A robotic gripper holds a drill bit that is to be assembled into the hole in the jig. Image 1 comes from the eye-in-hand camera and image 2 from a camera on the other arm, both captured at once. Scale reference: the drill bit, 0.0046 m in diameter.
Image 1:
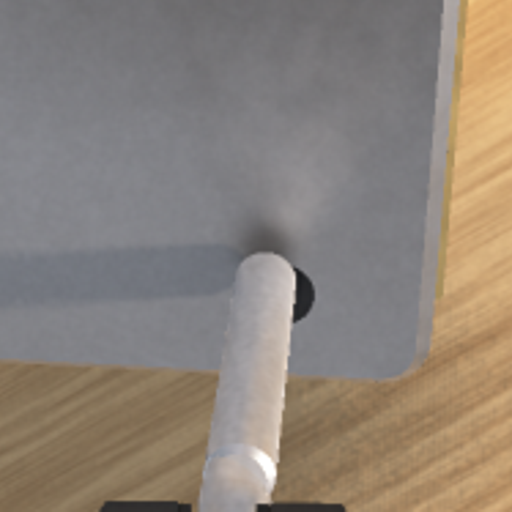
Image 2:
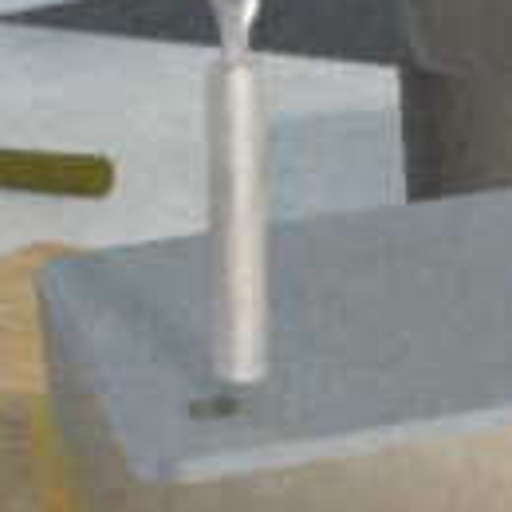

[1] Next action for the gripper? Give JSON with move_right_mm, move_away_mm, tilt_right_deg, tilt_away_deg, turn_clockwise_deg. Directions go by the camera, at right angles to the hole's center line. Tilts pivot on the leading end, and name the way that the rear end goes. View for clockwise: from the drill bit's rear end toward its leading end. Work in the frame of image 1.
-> {"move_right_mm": 1.1, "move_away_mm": 2.6, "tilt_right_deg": 2, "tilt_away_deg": 5, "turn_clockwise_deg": 0}
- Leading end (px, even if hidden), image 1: x=266, y=277
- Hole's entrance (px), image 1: x=278, y=295
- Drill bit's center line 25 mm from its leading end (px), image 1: x=240, y=469
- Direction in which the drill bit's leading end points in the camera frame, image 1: [0.05, -0.23, 0.97]
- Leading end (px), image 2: x=239, y=379
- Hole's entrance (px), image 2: x=213, y=407
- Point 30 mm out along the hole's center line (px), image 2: x=176, y=44
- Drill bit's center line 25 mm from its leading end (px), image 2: x=235, y=76
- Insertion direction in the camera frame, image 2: [0.08, 0.94, 0.34]
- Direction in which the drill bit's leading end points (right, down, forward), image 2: [0.00, 0.96, 0.29]
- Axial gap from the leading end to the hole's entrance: 2 mm
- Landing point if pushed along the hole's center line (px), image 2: x=241, y=398
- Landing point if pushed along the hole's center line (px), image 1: x=266, y=264
